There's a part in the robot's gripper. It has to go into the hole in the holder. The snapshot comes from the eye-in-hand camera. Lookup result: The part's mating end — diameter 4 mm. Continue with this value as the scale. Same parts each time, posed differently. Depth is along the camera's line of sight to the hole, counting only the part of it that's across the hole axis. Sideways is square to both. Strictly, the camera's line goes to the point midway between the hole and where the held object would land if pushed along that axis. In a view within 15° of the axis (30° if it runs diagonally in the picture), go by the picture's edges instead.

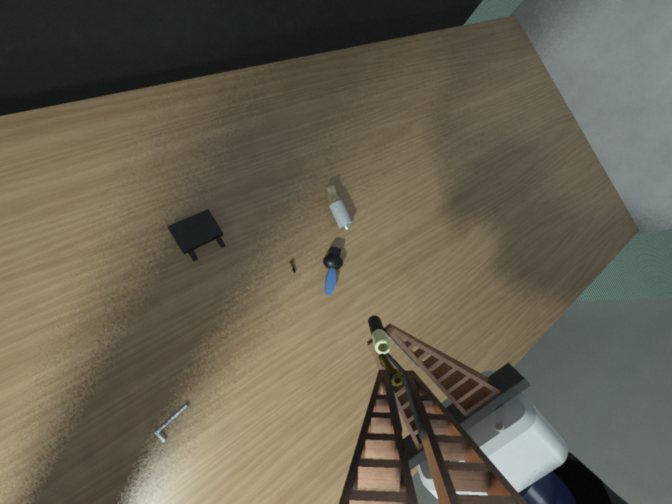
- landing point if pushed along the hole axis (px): [380, 352]
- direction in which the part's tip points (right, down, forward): [-0.21, -0.17, 0.96]

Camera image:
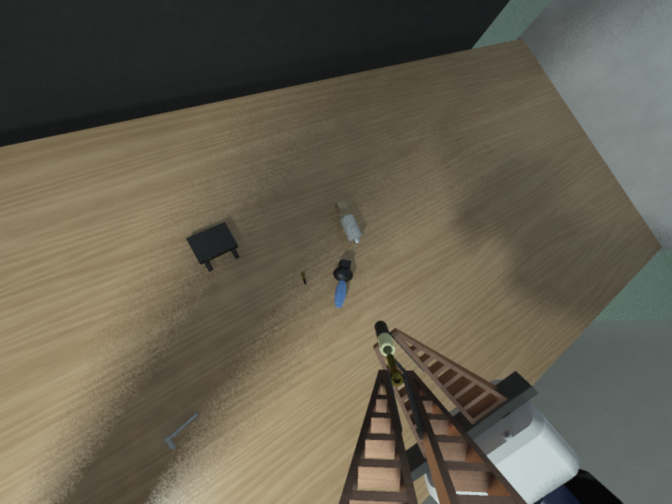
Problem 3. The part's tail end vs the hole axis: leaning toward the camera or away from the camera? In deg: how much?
0°
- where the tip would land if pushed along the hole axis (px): [387, 349]
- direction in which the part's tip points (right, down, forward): [0.03, -0.15, 0.99]

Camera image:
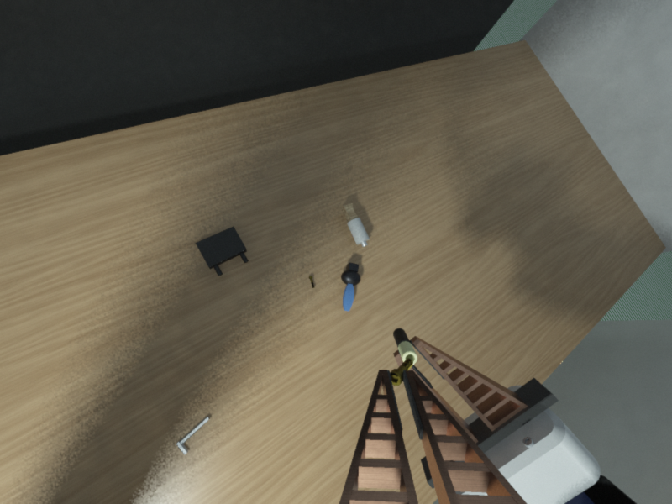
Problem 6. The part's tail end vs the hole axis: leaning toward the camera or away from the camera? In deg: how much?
toward, 18°
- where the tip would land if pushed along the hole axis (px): [404, 350]
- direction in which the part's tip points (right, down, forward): [0.57, -0.06, 0.82]

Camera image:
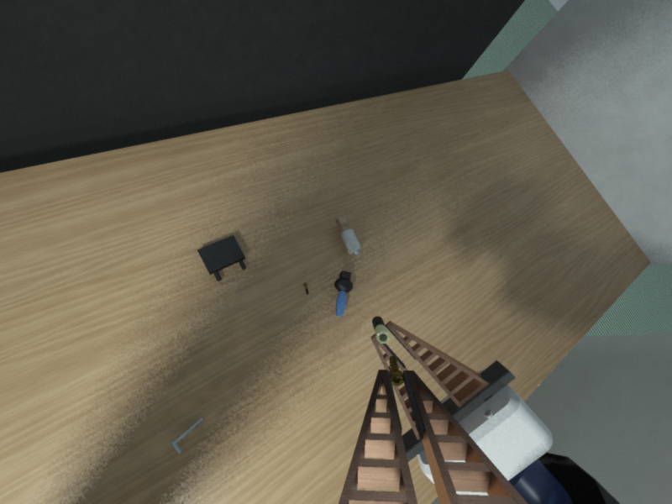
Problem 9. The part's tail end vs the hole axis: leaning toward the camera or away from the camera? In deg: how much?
toward, 2°
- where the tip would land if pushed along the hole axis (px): [384, 335]
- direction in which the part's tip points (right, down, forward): [0.13, -0.08, 0.99]

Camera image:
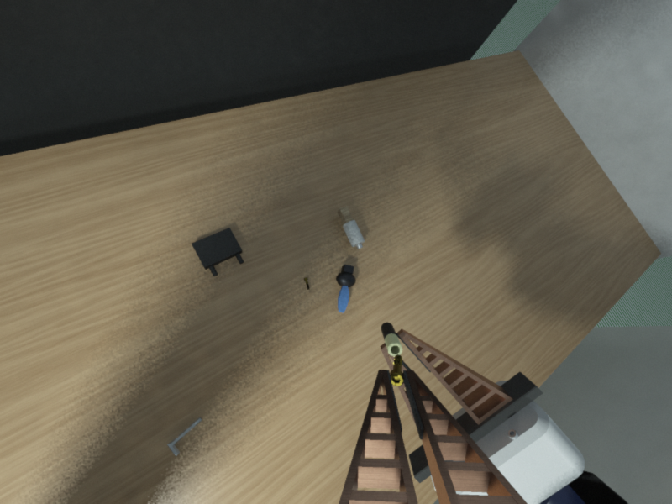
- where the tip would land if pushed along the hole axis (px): [394, 347]
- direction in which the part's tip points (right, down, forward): [0.27, -0.13, 0.95]

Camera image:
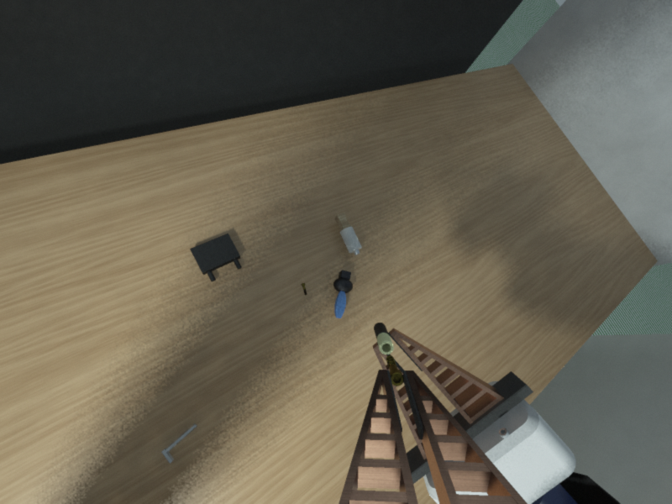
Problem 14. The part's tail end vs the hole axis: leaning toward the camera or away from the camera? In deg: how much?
0°
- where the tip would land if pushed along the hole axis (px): [386, 347]
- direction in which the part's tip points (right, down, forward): [0.03, -0.09, 1.00]

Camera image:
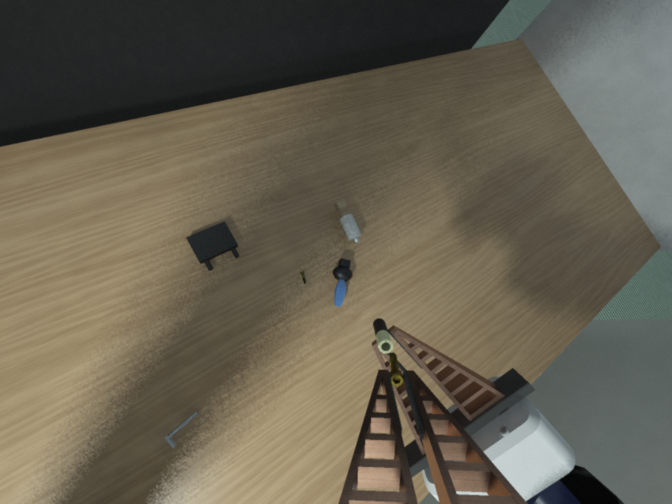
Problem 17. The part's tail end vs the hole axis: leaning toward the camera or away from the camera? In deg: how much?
away, 1°
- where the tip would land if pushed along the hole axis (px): [389, 347]
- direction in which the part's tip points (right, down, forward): [0.12, -0.19, 0.97]
